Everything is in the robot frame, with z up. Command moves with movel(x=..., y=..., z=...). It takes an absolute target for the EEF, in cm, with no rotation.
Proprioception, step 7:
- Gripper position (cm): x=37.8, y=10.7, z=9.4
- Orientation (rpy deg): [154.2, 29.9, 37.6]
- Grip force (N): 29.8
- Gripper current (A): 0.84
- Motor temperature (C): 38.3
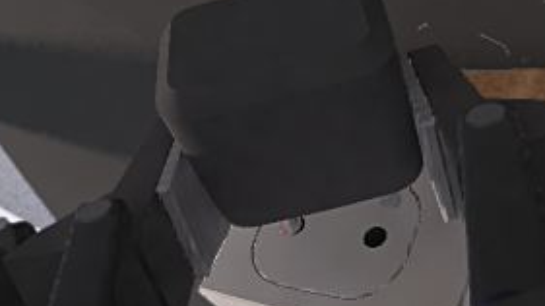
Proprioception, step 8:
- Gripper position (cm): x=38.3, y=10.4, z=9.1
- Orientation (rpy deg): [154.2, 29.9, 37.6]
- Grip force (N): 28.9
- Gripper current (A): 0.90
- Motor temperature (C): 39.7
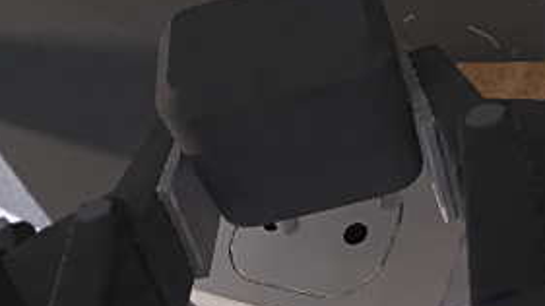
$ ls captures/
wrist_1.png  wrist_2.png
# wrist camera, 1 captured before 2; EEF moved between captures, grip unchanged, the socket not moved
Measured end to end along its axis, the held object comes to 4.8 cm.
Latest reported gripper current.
0.90 A
